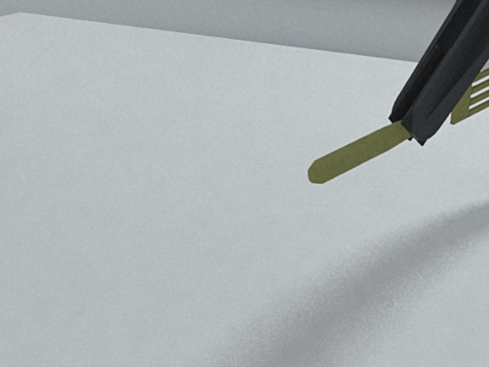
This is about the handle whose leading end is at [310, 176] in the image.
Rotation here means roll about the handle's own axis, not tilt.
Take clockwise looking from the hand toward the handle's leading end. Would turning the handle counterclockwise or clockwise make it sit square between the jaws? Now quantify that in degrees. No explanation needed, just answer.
0 degrees
